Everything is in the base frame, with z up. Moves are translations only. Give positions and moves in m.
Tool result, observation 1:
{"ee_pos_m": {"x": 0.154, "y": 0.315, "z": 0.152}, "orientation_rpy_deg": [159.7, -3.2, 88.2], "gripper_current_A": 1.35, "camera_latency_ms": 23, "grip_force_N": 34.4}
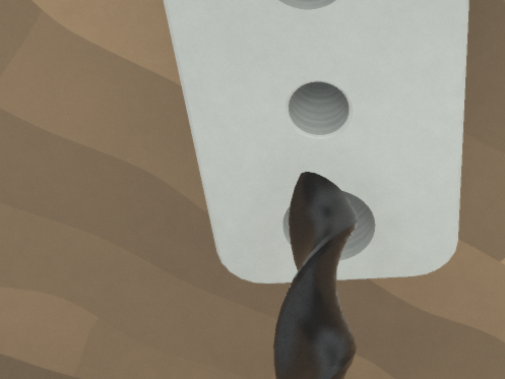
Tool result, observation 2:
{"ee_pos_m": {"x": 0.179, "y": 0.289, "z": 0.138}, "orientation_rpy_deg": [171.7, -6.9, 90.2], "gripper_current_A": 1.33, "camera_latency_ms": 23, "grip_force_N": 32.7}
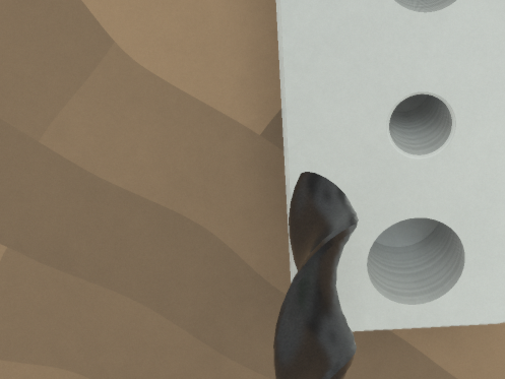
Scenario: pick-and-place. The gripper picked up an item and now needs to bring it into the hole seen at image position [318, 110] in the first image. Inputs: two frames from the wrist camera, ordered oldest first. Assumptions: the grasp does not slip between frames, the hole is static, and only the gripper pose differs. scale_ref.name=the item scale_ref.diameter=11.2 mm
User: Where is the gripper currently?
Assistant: {"x": 0.179, "y": 0.289, "z": 0.138}
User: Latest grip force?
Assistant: 32.7 N
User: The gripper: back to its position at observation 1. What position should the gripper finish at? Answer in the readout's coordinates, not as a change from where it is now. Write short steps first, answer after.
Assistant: Now at {"x": 0.179, "y": 0.289, "z": 0.138}
Move by {"x": -0.025, "y": 0.026, "z": 0.014}
x: 0.179 - 0.025 = 0.154
y: 0.289 + 0.026 = 0.315
z: 0.138 + 0.014 = 0.152
Final answer: {"x": 0.154, "y": 0.315, "z": 0.152}
